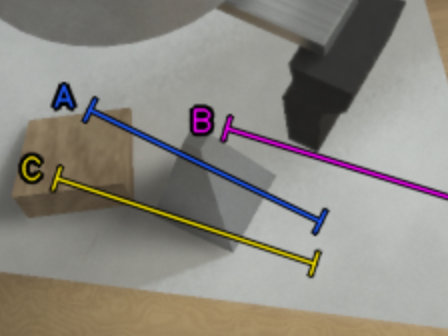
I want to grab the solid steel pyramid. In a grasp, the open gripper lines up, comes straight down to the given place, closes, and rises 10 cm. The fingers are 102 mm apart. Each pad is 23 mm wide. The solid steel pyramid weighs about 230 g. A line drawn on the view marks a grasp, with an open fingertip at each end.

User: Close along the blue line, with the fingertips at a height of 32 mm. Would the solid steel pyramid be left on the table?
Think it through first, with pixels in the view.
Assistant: Open fingertips: (90, 110) and (320, 221)
Way in: clear.
The fingers overlap it by 20 mm from their tips.
Width at the pads: 18 mm
Once gripped, the pads press on it about 15° from head-on.
Weight: about 230 g
Center of mass: (210, 179), 0 mm horizontally from the middle of where it's gripped
The pads can hold that.
Answer: No
